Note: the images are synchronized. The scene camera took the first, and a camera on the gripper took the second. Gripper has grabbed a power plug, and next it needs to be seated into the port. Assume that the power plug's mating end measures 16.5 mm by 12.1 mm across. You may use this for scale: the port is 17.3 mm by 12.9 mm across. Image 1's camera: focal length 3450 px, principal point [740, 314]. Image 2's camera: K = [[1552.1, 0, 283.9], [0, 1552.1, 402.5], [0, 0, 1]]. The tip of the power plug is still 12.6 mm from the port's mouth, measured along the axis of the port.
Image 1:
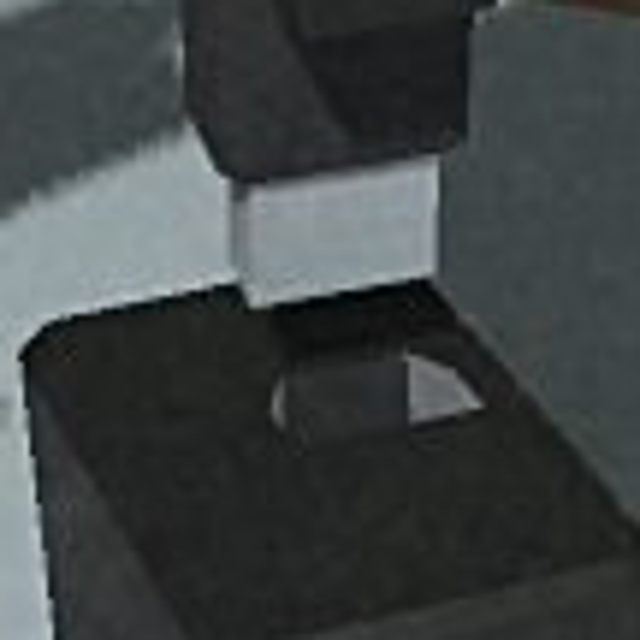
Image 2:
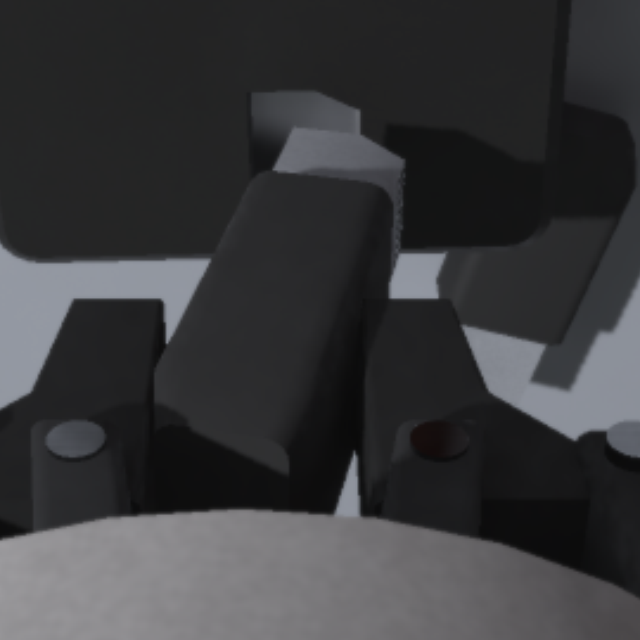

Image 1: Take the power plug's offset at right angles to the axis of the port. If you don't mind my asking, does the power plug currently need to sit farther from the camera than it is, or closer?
closer
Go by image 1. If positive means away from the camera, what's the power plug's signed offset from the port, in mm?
+4.0 mm
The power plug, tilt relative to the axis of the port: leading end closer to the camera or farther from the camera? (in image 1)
Farther
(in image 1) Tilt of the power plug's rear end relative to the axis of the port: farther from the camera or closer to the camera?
Closer
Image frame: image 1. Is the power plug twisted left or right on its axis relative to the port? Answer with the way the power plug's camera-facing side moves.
Left
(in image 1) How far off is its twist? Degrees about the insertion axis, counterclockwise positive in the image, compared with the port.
-2
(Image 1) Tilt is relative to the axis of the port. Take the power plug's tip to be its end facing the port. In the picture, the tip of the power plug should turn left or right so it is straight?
right
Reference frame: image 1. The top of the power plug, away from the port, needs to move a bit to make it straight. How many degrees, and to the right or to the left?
4° to the left
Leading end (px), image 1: [322, 252]
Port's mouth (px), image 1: [367, 396]
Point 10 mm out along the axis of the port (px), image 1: [359, 295]
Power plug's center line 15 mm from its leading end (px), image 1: [325, 113]
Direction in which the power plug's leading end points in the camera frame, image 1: [-0.09, 0.78, 0.62]
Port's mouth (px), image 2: [304, 159]
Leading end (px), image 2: [348, 200]
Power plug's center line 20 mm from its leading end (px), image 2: [307, 300]
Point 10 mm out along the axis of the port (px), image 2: [305, 202]
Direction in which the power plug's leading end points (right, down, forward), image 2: [0.23, -0.60, 0.77]
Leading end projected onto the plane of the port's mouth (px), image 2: [344, 146]
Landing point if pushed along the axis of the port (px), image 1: [333, 378]
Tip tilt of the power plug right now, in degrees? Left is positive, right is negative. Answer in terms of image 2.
-13°
